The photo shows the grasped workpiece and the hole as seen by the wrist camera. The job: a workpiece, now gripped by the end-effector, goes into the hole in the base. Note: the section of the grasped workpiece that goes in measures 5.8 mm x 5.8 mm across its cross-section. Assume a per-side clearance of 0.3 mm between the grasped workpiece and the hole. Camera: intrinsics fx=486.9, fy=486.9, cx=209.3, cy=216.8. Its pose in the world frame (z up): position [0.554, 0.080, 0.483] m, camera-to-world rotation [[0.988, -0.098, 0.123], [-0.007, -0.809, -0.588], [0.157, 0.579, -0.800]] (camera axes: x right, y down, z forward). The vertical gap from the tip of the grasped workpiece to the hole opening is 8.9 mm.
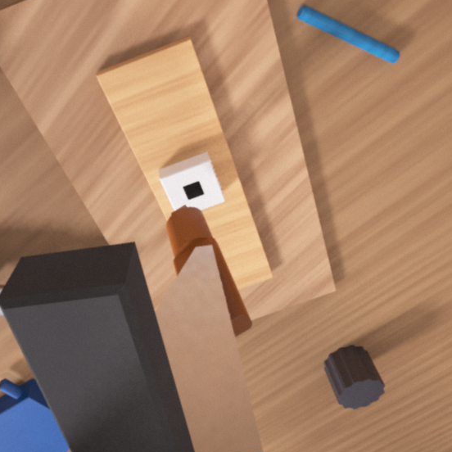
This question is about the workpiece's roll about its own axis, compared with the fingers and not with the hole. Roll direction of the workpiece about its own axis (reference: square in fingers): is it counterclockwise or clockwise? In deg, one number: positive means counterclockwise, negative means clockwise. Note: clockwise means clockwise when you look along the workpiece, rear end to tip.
20
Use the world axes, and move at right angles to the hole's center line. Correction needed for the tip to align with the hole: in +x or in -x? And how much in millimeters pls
5.1 mm +x
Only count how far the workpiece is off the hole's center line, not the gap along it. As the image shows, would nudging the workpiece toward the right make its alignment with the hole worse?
No
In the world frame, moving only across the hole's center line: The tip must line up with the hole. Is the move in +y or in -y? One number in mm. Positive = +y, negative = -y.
3.3
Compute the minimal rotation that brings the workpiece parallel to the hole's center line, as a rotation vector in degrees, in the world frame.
[6, -3, 0]
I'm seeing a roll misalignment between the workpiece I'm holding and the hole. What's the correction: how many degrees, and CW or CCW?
10° CW
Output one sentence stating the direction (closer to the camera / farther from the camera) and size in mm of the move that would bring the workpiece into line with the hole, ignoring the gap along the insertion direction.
Move it 2.6 mm closer to the camera.
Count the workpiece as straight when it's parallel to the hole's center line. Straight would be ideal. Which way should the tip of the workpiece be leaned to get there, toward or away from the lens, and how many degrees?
Toward the lens, 6°
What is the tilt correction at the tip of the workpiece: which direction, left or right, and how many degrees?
Right, 4°
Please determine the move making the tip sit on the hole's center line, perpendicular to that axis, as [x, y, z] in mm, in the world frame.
[5.1, 3.3, 0.0]
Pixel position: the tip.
(182, 214)
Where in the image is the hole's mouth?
(193, 190)
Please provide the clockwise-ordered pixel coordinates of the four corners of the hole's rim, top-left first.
(182, 186), (199, 180), (205, 194), (188, 200)
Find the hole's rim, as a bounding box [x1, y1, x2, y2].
[182, 180, 205, 200]
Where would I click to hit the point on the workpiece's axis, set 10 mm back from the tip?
(187, 229)
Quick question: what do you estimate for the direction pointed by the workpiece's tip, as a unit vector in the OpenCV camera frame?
[-0.21, -0.48, 0.85]
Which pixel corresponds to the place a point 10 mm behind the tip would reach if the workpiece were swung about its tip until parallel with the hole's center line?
(185, 232)
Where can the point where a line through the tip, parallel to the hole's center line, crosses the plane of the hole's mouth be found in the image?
(179, 199)
